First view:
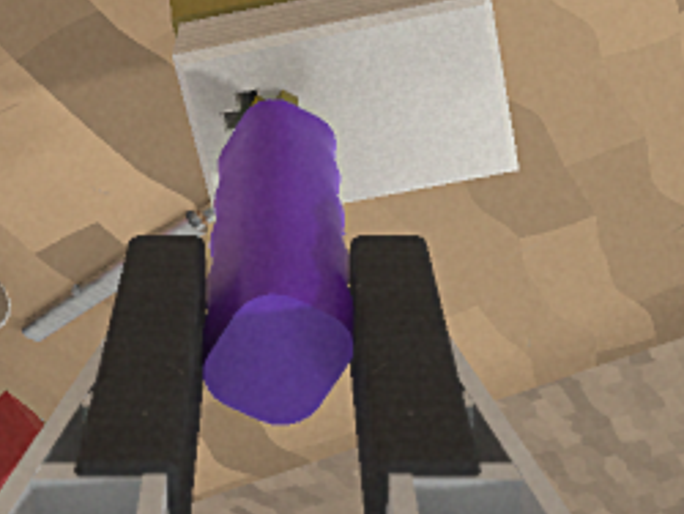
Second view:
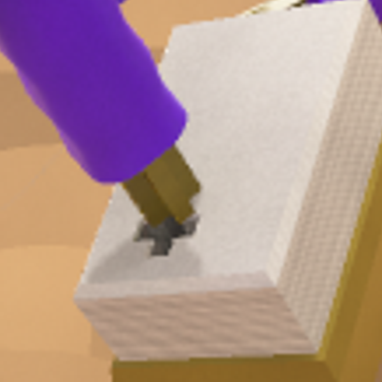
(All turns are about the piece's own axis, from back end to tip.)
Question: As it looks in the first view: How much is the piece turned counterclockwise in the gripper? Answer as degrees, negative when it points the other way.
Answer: -29

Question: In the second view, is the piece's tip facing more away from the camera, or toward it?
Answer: away
